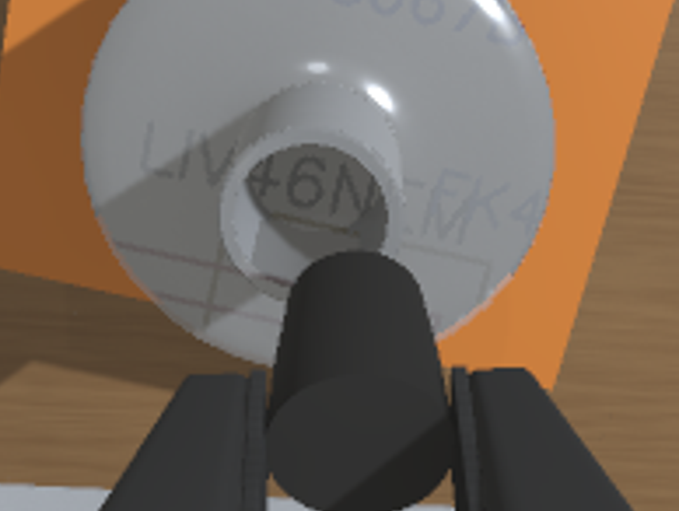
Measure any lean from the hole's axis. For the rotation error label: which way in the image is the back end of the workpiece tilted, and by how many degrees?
Right, 3°
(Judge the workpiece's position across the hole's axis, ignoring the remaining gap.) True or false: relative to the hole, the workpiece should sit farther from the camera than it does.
False
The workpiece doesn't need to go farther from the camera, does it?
No, it doesn't.
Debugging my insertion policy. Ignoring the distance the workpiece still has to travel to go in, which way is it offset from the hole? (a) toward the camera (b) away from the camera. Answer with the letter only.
b
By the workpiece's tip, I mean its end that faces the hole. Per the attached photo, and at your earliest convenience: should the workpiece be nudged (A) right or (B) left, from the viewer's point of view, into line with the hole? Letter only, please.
B
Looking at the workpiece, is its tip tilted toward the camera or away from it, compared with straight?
toward
